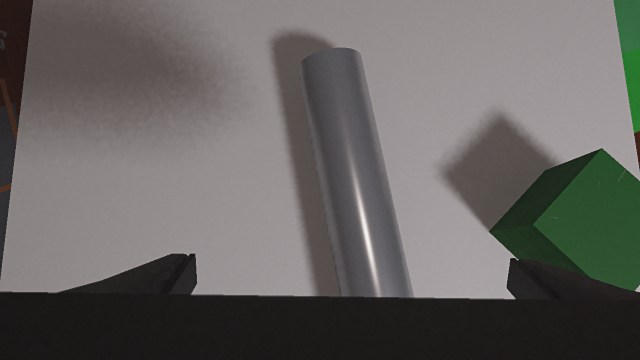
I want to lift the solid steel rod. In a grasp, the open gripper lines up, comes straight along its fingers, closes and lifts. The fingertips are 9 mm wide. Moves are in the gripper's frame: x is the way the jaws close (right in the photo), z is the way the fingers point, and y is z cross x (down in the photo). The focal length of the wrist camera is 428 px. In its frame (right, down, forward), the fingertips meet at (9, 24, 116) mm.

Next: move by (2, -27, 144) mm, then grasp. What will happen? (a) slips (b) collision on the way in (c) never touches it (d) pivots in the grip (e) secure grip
a

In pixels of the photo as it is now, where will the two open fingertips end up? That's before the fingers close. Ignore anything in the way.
(266, 113) and (411, 115)
